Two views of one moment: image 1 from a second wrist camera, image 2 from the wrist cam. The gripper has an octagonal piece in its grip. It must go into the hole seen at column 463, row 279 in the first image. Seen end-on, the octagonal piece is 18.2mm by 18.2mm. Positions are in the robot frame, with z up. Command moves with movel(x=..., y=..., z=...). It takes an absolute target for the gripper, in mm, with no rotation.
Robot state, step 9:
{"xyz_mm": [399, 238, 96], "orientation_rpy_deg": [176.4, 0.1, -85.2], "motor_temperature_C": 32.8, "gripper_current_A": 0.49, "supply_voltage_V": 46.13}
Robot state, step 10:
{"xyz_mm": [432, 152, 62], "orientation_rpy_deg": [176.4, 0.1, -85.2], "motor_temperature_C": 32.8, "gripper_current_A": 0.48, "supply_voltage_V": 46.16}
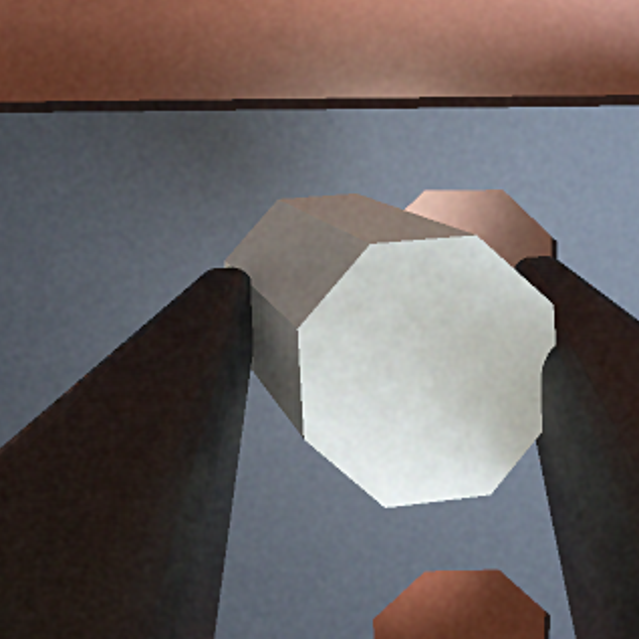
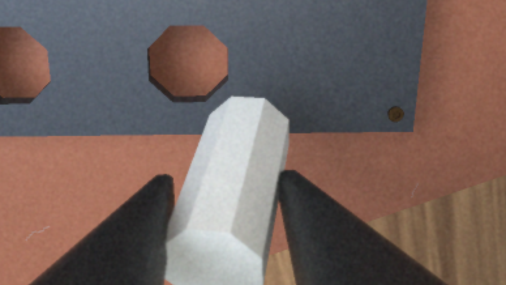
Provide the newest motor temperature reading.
32.8 C
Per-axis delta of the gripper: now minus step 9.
[33, -86, -34]
